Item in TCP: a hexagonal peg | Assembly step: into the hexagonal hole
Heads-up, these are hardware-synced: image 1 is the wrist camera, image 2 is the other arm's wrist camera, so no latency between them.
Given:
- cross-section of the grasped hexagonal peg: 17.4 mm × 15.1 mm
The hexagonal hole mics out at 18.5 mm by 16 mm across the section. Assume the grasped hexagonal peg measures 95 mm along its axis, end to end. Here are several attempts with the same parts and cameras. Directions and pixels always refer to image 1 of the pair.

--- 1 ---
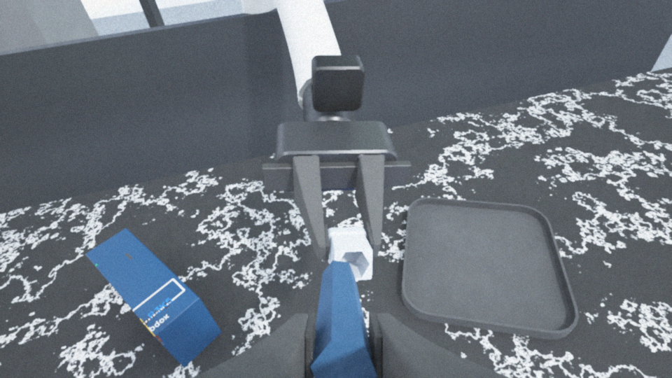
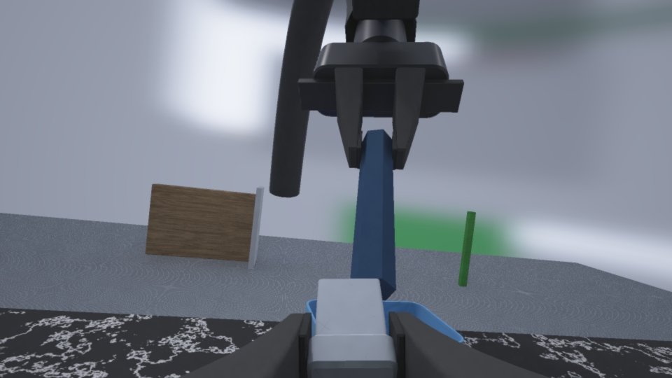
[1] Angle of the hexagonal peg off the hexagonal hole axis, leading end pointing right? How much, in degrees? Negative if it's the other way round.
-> 2

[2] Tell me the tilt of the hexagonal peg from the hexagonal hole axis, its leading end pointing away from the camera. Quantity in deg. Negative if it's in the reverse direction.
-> 14

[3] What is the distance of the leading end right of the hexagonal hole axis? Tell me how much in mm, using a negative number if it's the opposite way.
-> -9.2
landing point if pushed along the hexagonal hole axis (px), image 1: (337,270)

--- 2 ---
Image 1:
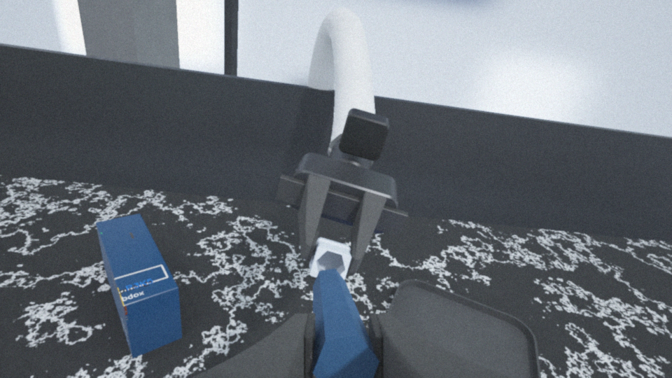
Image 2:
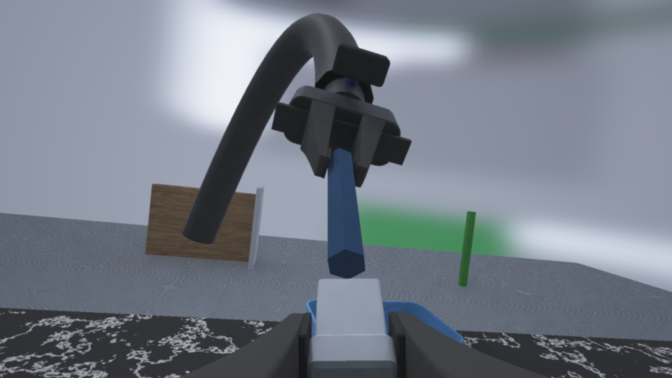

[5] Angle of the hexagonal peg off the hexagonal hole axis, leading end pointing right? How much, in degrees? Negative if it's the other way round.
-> -2

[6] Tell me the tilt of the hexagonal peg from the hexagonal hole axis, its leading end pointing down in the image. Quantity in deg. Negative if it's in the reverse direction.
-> 2

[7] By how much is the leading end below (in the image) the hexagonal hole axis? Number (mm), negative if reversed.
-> 5.0

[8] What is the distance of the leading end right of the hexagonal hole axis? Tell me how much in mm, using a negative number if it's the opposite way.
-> -1.2
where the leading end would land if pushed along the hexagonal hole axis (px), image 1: (328,273)

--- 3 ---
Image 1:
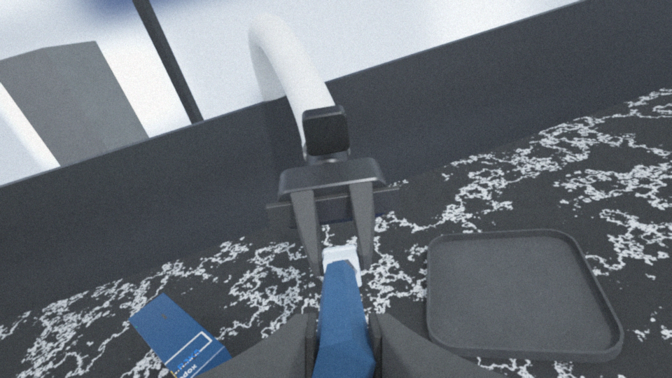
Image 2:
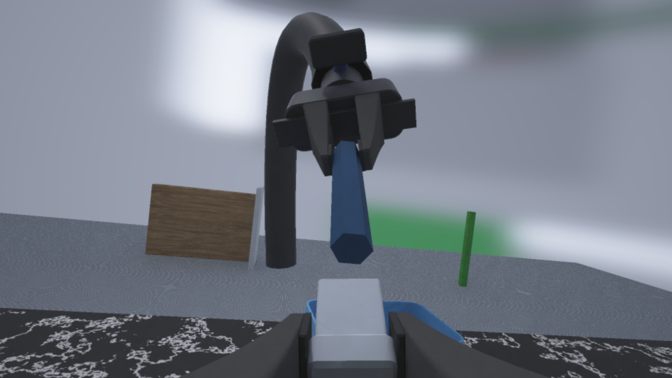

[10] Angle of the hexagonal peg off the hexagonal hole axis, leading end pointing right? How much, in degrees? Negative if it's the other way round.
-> 0

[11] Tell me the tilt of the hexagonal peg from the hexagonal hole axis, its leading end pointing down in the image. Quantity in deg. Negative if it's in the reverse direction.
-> 0

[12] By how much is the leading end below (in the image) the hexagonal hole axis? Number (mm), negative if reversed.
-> -4.3

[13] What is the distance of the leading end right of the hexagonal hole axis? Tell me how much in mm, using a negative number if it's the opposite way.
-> -2.4
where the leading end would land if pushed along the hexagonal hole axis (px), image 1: (338,266)

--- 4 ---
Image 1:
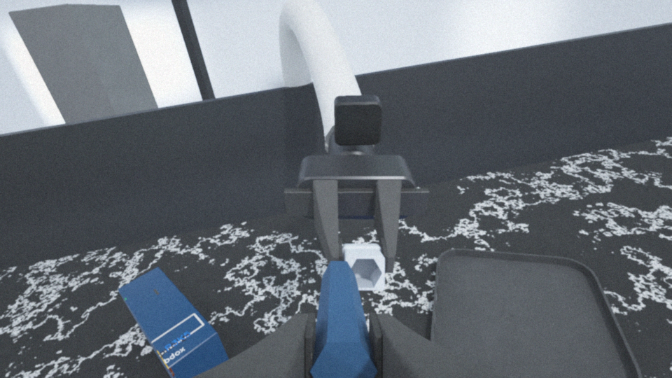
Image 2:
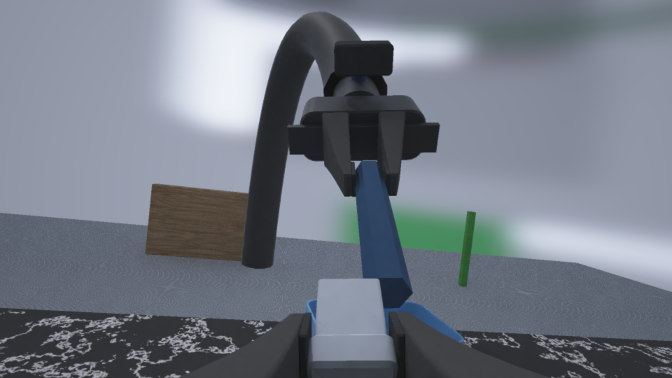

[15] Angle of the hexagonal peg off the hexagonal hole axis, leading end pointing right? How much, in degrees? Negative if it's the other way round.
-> 0

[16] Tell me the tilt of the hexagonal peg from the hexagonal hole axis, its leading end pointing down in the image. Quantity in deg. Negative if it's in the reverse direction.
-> 0

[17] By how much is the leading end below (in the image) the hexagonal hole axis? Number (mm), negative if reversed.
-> 0.4

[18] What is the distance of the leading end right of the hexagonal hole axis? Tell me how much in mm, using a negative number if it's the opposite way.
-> -14.3
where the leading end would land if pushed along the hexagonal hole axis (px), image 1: (338,274)
